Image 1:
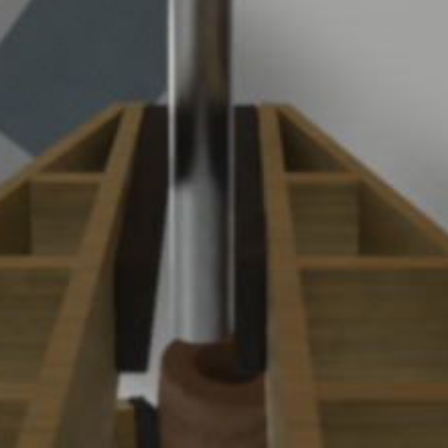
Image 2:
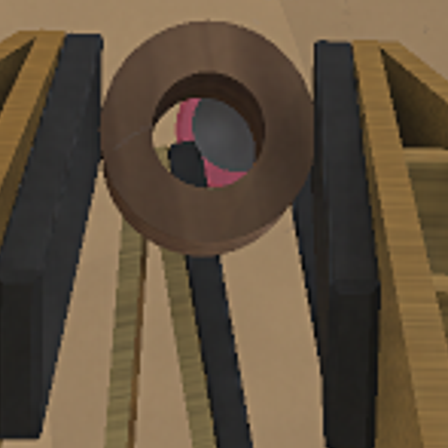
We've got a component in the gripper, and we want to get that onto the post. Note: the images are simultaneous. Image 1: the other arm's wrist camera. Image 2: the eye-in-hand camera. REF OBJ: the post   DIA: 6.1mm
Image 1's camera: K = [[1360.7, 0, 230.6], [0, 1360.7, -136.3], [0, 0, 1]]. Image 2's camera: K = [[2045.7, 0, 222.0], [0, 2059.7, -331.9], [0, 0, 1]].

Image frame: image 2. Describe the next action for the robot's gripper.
Tilt the component's rear end 3 degrees left and 8 degrees down in the image, pivoting on its leading end. Move the component 2.3 mm right and 1.7 mm up in the image. Then push it straight on.
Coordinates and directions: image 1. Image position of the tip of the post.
(202, 328)
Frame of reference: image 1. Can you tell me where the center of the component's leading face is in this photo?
(228, 363)
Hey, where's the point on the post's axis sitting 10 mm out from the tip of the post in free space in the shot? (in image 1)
(202, 424)
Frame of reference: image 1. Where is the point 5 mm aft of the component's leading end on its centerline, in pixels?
(224, 407)
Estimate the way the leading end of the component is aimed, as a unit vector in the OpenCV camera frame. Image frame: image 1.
[0.08, -0.97, -0.23]
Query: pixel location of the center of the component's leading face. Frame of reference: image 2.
(201, 151)
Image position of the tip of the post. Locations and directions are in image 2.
(237, 125)
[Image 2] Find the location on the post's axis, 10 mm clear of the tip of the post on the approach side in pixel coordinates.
(237, 124)
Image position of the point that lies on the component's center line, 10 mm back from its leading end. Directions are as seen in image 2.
(208, 129)
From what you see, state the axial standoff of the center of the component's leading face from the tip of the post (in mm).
2.9 mm
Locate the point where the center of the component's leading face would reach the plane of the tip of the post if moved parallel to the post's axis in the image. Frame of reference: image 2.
(202, 151)
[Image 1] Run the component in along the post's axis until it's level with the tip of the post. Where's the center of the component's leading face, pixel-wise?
(228, 334)
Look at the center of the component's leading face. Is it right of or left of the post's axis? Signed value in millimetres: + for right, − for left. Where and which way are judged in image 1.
2.6
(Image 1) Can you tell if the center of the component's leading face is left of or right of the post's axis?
Right
